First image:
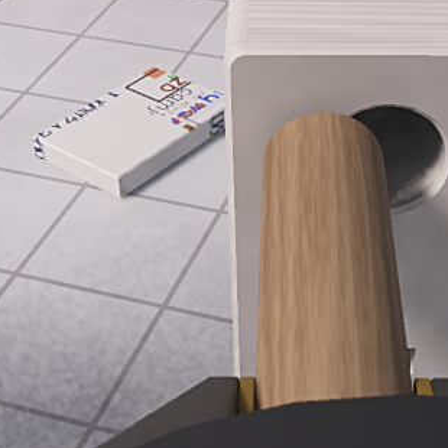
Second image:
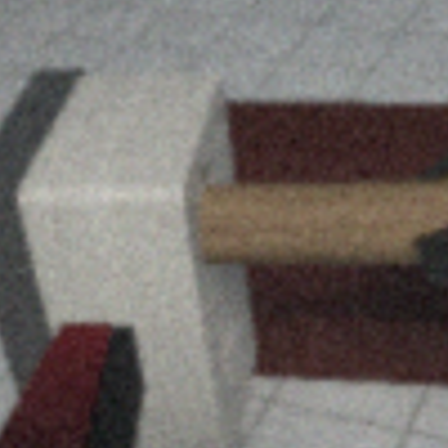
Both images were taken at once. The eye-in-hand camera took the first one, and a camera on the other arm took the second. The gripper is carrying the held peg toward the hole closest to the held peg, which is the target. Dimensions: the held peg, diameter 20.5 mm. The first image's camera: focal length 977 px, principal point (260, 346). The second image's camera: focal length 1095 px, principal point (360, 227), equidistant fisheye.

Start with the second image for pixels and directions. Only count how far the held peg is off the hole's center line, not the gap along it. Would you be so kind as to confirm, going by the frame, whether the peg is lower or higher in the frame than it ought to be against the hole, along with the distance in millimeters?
Lower, 5.6 mm
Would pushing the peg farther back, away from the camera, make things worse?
No
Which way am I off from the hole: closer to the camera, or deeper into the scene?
Closer to the camera.
